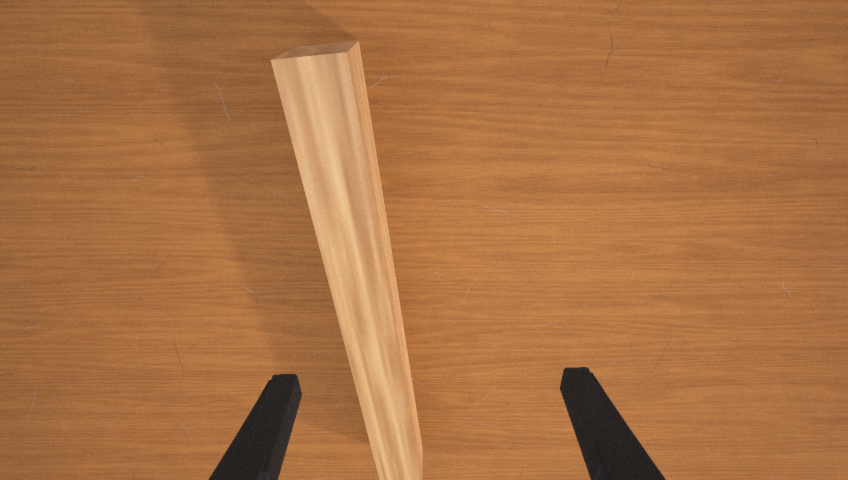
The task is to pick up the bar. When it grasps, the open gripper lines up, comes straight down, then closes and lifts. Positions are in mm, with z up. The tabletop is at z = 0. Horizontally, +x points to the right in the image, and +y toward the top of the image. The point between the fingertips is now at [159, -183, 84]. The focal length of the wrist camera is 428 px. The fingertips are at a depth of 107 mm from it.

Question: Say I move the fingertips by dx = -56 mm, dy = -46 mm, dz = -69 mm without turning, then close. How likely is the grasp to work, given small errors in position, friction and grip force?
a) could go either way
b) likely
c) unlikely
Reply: c

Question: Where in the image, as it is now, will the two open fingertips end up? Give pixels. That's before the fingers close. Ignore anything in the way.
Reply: [225, 329] and [372, 326]
